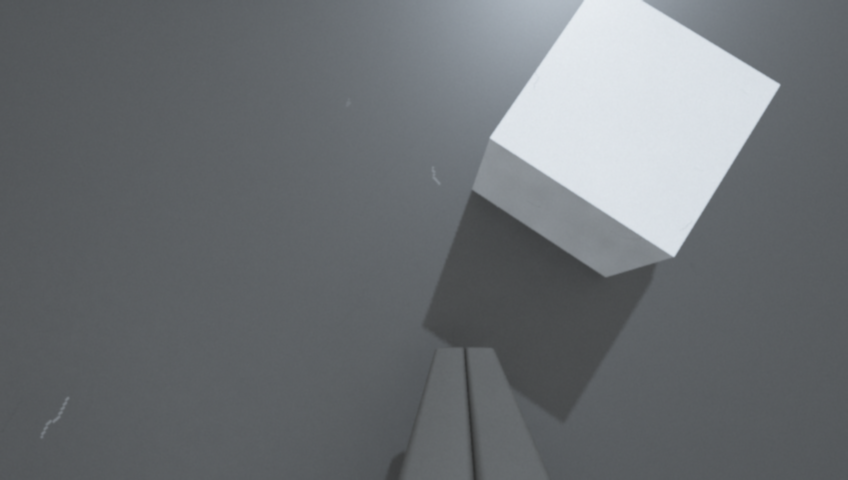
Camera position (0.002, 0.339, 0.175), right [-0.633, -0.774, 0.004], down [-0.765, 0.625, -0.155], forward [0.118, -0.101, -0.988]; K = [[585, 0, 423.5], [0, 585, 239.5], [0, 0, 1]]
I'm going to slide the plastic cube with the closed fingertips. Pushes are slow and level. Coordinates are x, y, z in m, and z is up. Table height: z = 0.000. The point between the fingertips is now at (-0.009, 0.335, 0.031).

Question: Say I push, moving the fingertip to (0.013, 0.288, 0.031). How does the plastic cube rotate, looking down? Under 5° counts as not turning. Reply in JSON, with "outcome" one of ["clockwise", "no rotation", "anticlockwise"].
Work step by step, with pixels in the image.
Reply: The push goes from (463, 361) to (547, 171).
In the image, it goes mostly up.
The center of mass is at (603, 144). Projected to the push's height, it's at (611, 136).
The push's line passes left of the center of mass.
Pushing up, left of the center of mass, turns it clockwise.
Answer: {"outcome": "clockwise"}

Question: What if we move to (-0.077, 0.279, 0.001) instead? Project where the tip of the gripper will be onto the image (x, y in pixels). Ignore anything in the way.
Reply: (755, 414)
